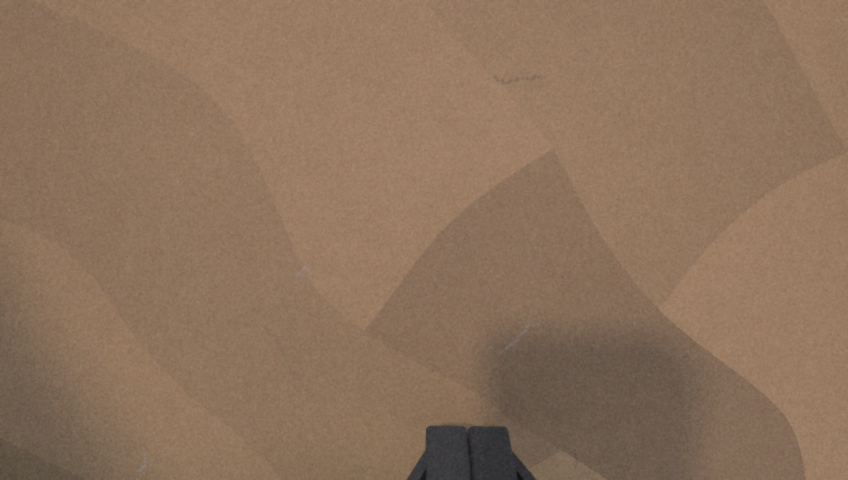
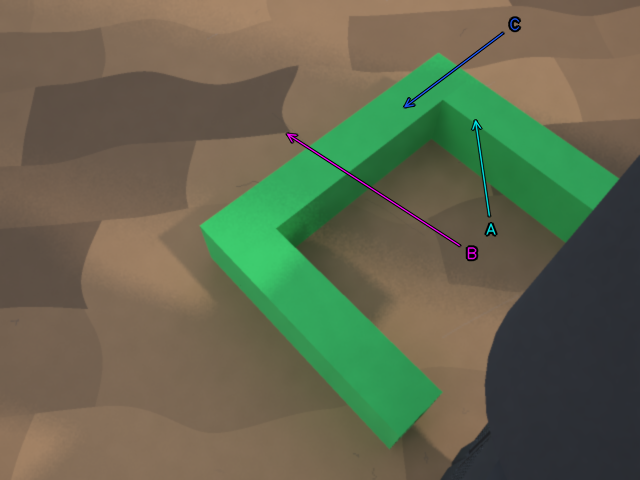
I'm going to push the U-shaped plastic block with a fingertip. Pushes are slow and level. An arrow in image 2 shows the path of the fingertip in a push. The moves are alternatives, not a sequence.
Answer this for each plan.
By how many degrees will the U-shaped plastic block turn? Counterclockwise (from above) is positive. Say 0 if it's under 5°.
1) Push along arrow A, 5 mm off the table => 22
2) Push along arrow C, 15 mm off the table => 10
